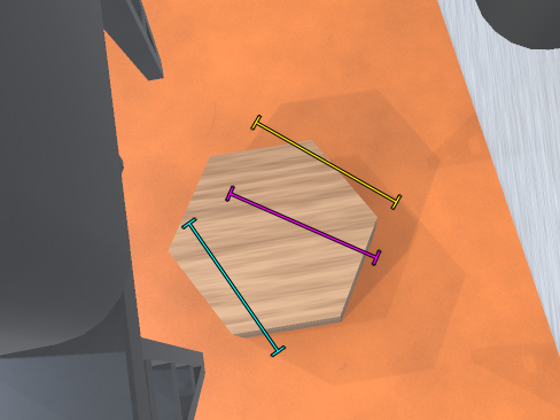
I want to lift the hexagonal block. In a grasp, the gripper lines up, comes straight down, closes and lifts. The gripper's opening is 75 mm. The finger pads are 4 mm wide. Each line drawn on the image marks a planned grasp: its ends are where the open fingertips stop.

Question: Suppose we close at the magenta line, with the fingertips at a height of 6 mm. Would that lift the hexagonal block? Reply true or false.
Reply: false
